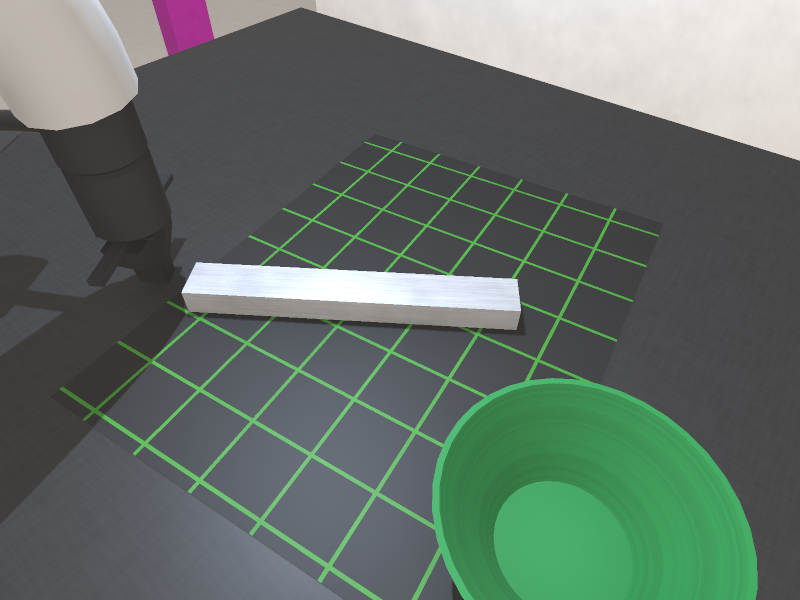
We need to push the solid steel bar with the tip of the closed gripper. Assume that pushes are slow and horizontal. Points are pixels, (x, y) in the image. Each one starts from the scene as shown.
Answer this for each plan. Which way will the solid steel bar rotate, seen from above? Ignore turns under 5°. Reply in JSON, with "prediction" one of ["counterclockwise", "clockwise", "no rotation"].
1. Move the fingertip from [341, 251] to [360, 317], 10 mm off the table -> {"prediction": "no rotation"}
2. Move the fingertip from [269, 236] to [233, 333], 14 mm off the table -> {"prediction": "counterclockwise"}
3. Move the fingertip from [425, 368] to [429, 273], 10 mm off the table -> {"prediction": "counterclockwise"}
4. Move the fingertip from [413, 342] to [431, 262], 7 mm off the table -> {"prediction": "counterclockwise"}
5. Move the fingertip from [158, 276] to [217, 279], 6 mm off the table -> {"prediction": "no rotation"}
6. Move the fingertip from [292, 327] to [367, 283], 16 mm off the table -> {"prediction": "no rotation"}
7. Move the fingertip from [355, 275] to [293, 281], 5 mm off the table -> {"prediction": "no rotation"}
